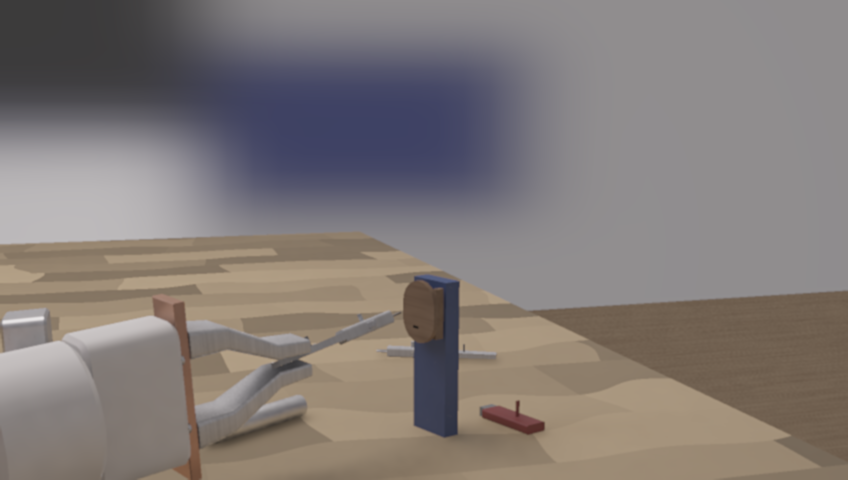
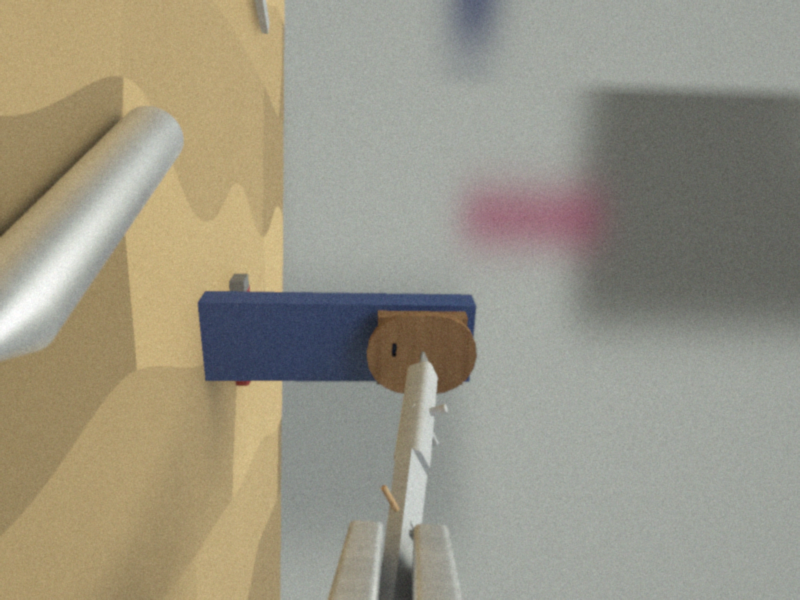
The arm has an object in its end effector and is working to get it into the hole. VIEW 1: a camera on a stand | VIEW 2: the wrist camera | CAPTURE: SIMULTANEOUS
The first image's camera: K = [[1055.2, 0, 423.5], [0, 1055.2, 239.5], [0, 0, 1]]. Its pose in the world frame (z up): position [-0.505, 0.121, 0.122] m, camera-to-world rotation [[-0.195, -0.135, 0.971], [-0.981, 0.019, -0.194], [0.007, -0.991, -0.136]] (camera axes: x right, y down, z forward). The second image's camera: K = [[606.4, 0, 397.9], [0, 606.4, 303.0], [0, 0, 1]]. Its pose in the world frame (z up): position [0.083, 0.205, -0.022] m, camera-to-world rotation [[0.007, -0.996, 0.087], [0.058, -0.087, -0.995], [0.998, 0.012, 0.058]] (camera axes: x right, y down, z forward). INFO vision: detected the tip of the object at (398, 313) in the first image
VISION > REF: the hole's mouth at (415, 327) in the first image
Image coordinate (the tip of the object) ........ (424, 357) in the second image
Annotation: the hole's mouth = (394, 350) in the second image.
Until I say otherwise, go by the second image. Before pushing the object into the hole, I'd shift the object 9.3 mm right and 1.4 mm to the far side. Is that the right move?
Not yet. That move goes the wrong way. Swing the object's rear end 10° right and 6° to the near side, pivoting on its tip. Turn it 25° clockwise, as seen from its rear end. Move the object 9.3 mm left and 1.4 mm to the far side. Then slide it straight in.
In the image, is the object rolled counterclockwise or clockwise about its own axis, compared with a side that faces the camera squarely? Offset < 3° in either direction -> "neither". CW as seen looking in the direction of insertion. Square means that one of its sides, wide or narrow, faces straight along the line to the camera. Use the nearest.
counterclockwise
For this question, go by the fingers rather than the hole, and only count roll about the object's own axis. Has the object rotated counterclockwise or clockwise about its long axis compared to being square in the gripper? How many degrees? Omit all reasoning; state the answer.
25° counterclockwise
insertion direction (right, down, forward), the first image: [0.78, -0.08, 0.62]
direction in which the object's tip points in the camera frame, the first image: [0.68, -0.24, 0.69]
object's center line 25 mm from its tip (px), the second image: (418, 410)
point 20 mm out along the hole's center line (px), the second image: (397, 381)
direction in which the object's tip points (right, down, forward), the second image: [0.11, -0.50, 0.86]
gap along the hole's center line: 10.3 mm
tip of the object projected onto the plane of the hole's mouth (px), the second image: (421, 342)
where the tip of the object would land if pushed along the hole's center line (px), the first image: (412, 311)
